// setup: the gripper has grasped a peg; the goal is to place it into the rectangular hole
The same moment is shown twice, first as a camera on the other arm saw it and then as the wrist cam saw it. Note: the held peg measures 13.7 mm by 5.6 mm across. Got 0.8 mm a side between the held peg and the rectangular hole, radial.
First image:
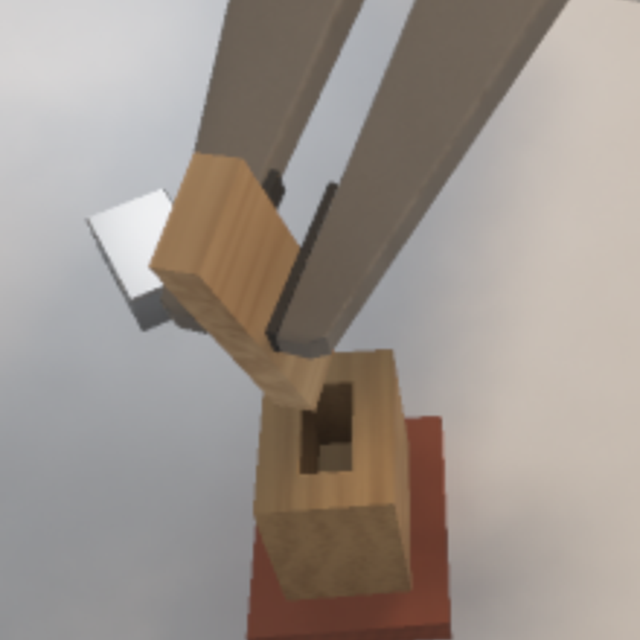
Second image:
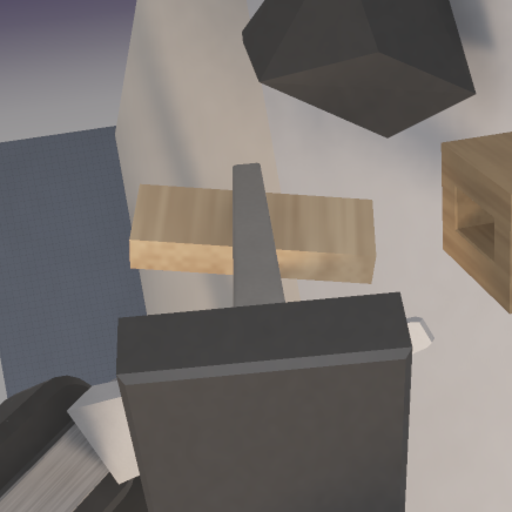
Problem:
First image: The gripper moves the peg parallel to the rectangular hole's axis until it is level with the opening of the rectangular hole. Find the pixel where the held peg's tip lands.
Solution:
(328, 431)
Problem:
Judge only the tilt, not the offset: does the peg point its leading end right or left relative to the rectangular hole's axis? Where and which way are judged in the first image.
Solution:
Right
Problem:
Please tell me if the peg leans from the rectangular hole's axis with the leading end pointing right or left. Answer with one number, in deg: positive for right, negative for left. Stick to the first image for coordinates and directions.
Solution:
12
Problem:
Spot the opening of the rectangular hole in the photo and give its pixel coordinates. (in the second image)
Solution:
(473, 224)
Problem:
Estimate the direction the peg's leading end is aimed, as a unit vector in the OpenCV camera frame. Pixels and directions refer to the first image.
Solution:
[0.14, 0.41, 0.90]
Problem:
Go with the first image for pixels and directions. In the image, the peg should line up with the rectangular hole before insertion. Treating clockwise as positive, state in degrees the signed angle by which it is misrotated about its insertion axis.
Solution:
+19°
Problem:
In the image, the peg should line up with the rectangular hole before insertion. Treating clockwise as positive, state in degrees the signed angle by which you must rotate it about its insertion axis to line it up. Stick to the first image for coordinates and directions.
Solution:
-19°
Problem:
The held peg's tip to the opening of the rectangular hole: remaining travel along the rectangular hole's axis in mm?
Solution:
16.4 mm
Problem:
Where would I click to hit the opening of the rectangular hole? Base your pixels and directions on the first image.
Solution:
(326, 426)
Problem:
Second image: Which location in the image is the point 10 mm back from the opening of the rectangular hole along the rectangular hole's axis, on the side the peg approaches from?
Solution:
(413, 234)
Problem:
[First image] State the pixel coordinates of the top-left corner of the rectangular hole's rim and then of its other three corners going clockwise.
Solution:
(303, 385), (353, 382), (351, 469), (298, 473)
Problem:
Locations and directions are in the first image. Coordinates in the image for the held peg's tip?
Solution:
(310, 359)
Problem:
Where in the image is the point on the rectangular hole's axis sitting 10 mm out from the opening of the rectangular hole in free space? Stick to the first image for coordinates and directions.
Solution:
(316, 384)
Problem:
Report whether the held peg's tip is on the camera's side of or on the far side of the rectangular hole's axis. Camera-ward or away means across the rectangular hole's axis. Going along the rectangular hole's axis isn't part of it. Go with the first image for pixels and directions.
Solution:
Camera's side
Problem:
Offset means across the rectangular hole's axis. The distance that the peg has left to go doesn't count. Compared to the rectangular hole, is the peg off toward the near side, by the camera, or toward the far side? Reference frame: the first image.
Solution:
Toward the near side, 1.0 mm.
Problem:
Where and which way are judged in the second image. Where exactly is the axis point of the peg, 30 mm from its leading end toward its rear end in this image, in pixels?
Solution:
(178, 228)
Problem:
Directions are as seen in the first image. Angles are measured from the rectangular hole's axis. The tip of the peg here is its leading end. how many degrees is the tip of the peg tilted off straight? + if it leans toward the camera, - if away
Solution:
-11°
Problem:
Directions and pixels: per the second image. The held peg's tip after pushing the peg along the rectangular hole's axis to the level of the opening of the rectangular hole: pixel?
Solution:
(471, 224)
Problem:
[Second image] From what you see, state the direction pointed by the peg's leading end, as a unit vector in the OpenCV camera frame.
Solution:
[1.00, 0.07, 0.02]
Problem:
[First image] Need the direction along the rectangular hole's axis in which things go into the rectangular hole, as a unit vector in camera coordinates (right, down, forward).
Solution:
[0.01, 0.63, 0.78]
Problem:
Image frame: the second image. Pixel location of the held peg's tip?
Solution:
(371, 241)
